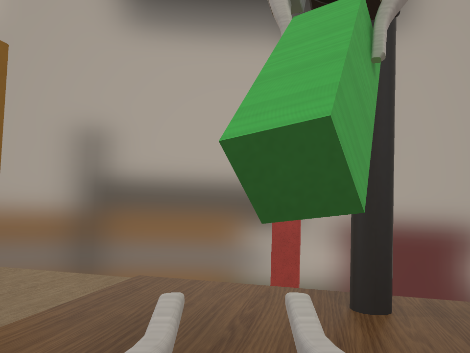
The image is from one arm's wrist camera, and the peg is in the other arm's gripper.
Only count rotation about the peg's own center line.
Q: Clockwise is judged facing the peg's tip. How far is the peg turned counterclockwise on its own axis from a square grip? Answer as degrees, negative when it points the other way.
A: 12

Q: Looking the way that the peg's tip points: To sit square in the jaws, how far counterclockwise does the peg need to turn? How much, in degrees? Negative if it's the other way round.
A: 12

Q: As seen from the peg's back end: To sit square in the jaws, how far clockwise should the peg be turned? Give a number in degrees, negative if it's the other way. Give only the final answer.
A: -12

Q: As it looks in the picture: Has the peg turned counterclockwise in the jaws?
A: yes
